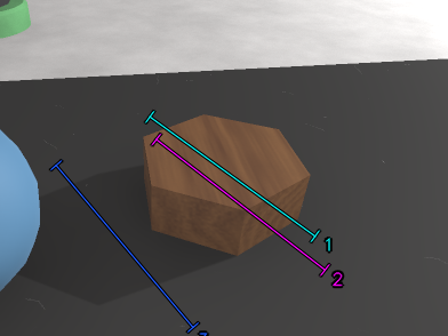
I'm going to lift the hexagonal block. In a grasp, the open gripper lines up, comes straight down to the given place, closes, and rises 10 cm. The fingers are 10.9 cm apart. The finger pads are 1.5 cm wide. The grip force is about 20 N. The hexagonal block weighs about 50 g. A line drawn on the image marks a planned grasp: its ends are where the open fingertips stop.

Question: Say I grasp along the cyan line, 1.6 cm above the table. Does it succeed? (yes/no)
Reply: yes
